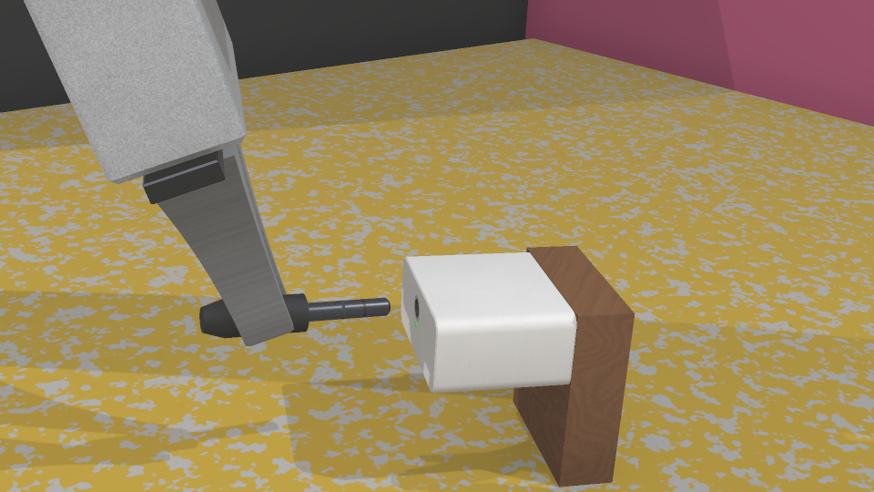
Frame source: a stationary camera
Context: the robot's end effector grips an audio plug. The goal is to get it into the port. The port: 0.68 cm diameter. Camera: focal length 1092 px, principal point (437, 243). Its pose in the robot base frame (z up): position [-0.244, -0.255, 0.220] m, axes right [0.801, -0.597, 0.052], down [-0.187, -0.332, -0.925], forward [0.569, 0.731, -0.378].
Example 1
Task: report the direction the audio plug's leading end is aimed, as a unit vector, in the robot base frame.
[0.97, -0.26, -0.05]
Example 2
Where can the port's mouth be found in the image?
(416, 308)
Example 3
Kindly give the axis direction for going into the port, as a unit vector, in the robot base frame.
[0.91, -0.41, 0.00]
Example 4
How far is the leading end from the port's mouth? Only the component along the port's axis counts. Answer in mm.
10 mm
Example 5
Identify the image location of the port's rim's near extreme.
(418, 308)
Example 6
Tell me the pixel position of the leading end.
(388, 306)
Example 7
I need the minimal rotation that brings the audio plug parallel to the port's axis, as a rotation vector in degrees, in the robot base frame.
[-1, -3, -10]
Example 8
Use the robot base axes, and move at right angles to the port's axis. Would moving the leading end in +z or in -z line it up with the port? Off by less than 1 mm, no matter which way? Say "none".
none
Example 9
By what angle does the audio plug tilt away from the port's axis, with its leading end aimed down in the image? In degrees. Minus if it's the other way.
-1.5
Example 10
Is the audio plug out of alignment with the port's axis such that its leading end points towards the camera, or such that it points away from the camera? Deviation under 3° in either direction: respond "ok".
away
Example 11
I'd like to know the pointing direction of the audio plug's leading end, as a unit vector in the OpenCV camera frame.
[0.92, -0.05, 0.38]
